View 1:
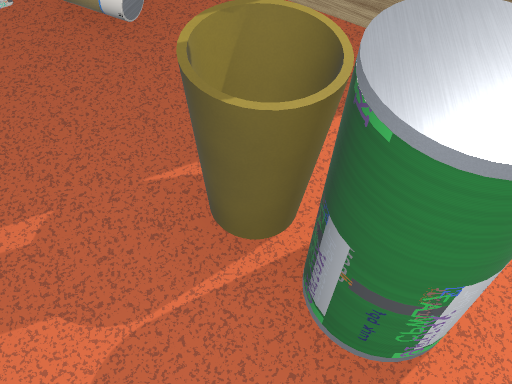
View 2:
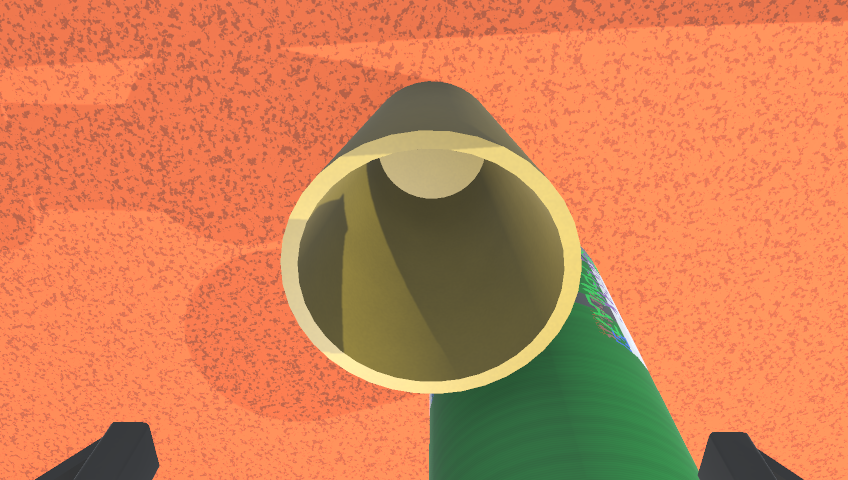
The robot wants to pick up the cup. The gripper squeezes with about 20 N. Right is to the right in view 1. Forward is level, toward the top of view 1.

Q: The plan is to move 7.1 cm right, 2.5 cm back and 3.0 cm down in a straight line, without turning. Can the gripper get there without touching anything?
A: No
